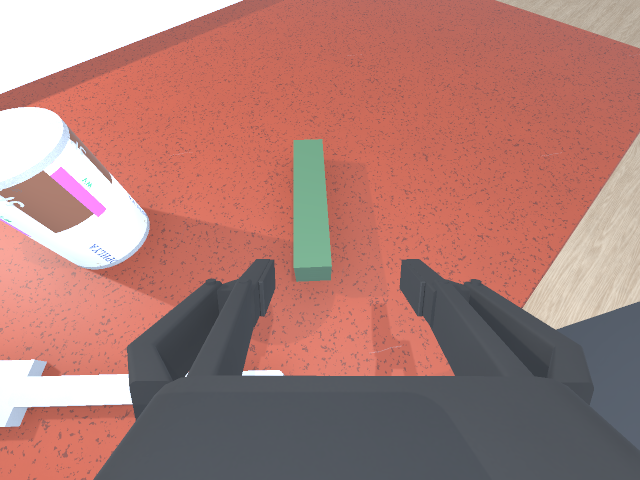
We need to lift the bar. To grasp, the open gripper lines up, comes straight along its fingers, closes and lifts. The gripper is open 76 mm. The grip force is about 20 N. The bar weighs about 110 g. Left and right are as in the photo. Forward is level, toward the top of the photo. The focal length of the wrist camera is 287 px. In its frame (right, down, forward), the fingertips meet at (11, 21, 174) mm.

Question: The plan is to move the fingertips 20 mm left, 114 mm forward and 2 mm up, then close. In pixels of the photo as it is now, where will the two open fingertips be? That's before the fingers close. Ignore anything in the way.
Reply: (260, 141) and (355, 141)

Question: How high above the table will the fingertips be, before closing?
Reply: 77 mm

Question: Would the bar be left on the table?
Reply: Yes.
